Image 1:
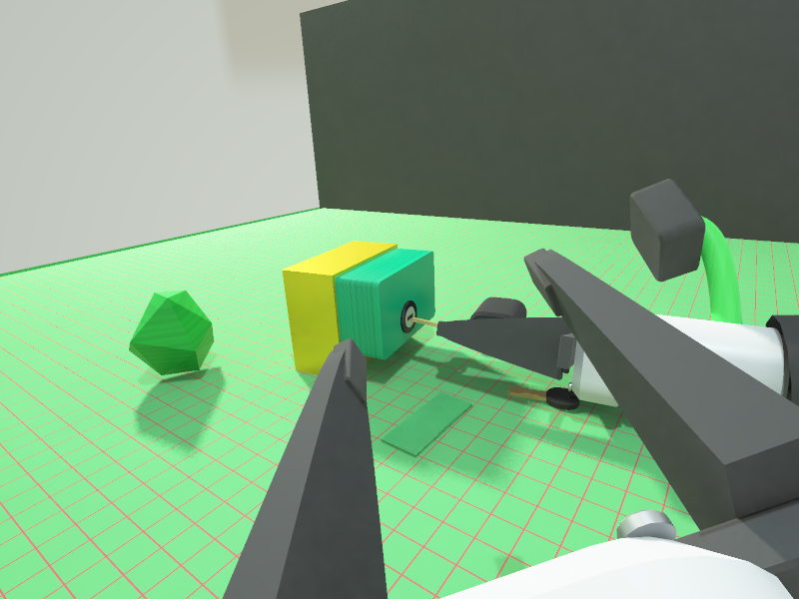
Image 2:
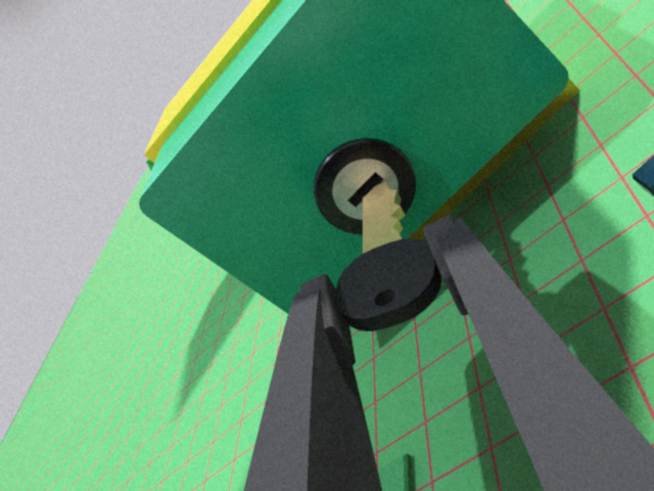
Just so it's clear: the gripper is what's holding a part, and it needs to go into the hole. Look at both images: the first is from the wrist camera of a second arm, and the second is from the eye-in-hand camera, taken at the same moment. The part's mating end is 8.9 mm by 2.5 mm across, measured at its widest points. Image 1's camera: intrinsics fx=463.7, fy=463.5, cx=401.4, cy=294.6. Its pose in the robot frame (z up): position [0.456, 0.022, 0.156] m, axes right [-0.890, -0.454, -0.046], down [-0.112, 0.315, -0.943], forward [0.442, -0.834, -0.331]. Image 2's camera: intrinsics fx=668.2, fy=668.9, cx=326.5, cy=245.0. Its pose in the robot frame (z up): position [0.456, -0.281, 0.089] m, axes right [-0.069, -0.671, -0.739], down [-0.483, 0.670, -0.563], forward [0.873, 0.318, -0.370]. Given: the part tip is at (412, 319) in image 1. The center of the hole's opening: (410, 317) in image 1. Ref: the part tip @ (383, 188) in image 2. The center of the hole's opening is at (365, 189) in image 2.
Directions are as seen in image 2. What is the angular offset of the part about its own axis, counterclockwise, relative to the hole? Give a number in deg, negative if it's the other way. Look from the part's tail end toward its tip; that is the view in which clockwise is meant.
-21
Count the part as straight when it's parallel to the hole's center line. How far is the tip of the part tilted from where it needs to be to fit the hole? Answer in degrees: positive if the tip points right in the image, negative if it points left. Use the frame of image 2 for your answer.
+8°
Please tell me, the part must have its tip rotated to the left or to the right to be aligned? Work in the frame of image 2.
To the left.
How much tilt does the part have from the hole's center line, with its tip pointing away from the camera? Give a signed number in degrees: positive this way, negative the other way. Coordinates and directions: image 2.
-5
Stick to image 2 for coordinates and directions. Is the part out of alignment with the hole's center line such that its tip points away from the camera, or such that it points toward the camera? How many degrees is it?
Toward, 5 degrees
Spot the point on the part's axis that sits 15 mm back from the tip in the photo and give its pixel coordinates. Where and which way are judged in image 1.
(430, 323)
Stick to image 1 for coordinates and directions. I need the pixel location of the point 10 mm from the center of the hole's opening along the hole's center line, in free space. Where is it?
(423, 318)
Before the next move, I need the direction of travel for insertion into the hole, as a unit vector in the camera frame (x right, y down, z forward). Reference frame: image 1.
[-0.89, -0.11, 0.44]
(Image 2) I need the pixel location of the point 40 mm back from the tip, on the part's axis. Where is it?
(388, 307)
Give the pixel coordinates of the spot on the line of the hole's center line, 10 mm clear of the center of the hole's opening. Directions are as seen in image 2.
(371, 209)
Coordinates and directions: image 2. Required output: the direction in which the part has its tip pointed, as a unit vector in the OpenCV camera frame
[0.04, -0.59, 0.80]
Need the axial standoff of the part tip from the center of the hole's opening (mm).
0.4 mm
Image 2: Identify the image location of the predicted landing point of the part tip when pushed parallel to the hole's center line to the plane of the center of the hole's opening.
(382, 187)
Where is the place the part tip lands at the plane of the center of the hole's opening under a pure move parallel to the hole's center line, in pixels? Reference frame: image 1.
(412, 318)
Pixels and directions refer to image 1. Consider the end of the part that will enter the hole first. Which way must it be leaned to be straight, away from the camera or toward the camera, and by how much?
Toward the camera, 9°
